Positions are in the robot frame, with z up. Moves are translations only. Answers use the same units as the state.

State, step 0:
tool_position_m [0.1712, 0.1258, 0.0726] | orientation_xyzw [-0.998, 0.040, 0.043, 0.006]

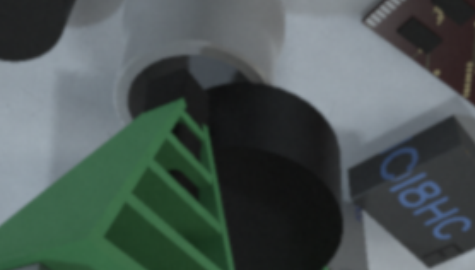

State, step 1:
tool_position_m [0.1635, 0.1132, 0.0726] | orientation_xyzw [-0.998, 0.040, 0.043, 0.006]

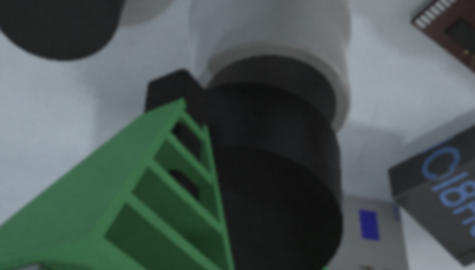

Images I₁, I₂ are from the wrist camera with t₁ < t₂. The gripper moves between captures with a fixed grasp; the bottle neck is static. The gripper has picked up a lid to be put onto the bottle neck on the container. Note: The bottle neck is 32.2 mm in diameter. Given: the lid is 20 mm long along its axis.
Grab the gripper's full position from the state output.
[0.1635, 0.1132, 0.0726]
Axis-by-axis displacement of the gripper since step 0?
[-0.0077, -0.0126, 0.0000]
